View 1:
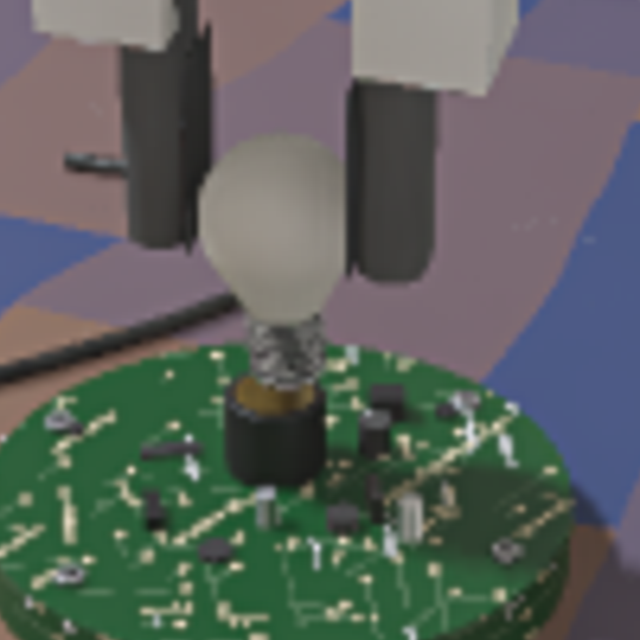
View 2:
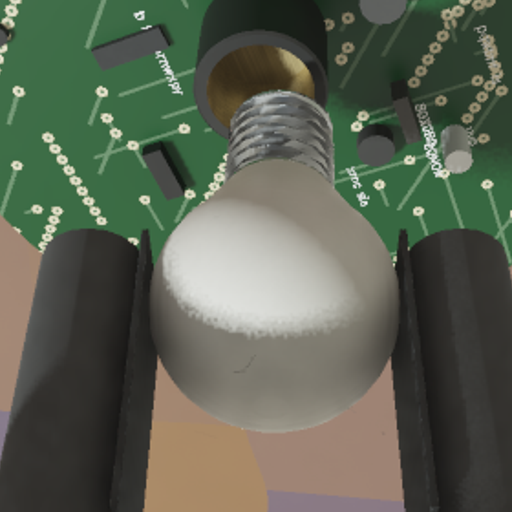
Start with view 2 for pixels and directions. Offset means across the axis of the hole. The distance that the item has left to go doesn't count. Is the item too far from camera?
Yes

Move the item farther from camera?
No

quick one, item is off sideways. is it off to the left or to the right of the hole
to the right

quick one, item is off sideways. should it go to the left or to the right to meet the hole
to the left

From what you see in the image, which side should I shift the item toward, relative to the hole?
The left

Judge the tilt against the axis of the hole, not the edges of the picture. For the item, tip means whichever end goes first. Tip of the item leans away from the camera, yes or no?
No
